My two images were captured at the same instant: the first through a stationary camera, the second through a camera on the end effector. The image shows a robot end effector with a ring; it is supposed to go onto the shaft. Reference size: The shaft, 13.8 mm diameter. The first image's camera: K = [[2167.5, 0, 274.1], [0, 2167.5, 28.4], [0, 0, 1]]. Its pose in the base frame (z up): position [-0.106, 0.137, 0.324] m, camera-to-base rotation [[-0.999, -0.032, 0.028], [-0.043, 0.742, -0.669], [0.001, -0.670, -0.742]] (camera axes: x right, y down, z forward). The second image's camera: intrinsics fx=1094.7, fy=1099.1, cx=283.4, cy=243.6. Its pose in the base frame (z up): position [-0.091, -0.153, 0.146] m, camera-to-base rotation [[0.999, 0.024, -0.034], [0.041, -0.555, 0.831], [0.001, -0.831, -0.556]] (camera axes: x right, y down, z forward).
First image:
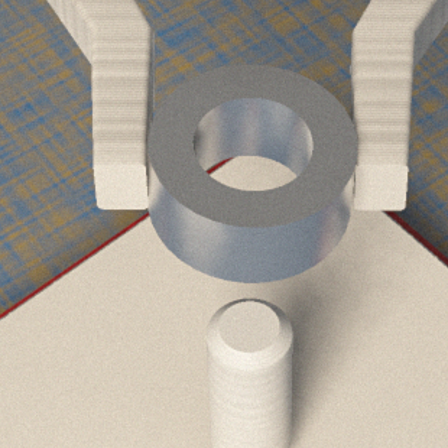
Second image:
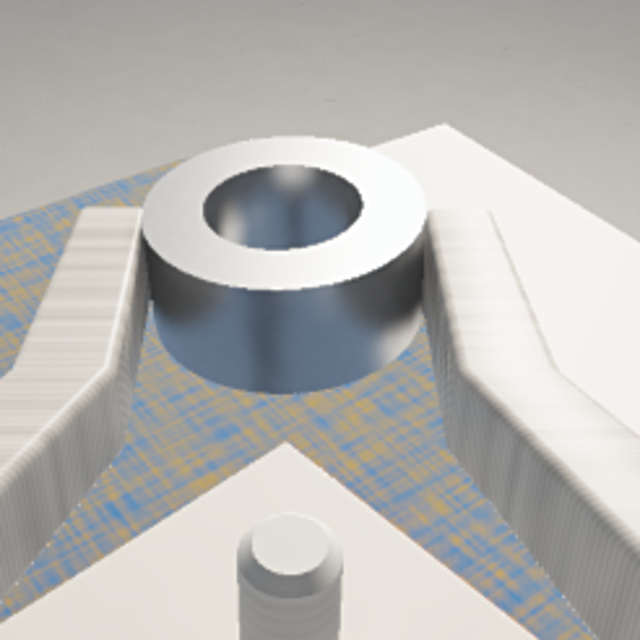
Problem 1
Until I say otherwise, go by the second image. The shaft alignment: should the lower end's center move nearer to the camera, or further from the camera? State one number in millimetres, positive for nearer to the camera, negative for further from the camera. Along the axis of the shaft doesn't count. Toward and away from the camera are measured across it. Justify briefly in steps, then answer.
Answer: The second image: lower end at (288, 306), shaft at (290, 543)
The first image: lower end at (249, 200), shaft at (249, 326)
Let g be the gap along the axis, d the offset away from the second image's camera, and s the offset to the right in the second image
s ≈ -0.4 mm
In the second image it looks 25.4 mm out along the axis: 0.66 g + 0.75 d = 25.4
In the first image it looks 18.2 mm out along the axis: 0.56 g - 0.83 d + 0.02 s = 18.2
Solving: g = 35.9 mm, d = 2.3 mm
Answer: 2.3

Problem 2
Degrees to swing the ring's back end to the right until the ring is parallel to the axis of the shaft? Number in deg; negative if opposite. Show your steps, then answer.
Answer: Lower end at (288, 306)
10 mm back along its center line: (284, 231)
If it were straight, that would be at (288, 230)
The difference has a component of 4.2 px to the left
At about 9.4 px/mm, that's 4.2 / 9.4 = 0.4 mm
Its back end leans asin(0.4 / 10) = 2° that way, so its lower end points to the right
Answer: 2

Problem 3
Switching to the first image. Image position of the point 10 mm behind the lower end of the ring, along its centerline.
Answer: (252, 158)

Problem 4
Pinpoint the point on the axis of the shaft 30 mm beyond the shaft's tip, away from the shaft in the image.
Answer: (247, 212)

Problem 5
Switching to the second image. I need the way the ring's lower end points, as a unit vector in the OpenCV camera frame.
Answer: [0.04, 0.83, 0.56]

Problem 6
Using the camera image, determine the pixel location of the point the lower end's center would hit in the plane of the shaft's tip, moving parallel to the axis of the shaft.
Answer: (287, 528)

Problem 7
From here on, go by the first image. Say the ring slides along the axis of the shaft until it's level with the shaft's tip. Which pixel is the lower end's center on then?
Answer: (251, 339)

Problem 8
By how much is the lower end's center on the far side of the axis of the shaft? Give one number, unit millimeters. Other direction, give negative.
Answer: -2.4

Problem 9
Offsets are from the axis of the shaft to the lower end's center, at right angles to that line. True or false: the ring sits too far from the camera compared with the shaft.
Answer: False
